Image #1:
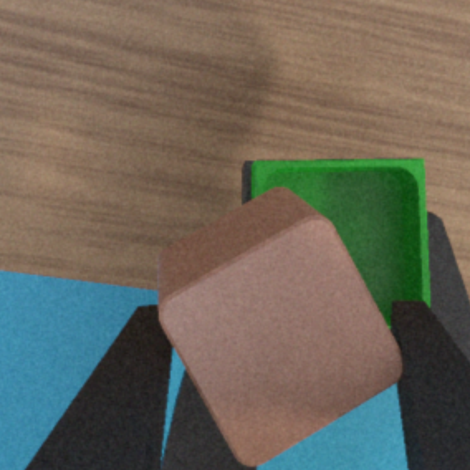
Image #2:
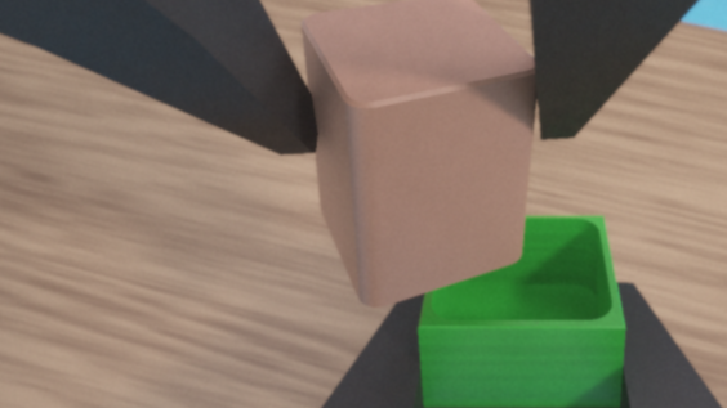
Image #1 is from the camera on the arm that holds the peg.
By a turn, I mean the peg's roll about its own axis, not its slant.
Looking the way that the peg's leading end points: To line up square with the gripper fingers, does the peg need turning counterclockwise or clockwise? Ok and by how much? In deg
27.6 deg clockwise
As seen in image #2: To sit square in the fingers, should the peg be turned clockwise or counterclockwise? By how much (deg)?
27.6 deg clockwise
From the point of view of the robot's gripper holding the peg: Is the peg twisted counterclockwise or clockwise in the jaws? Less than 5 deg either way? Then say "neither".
counterclockwise
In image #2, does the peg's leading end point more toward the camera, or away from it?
away
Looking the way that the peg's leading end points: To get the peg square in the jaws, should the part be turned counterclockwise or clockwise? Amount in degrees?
27.6 deg clockwise
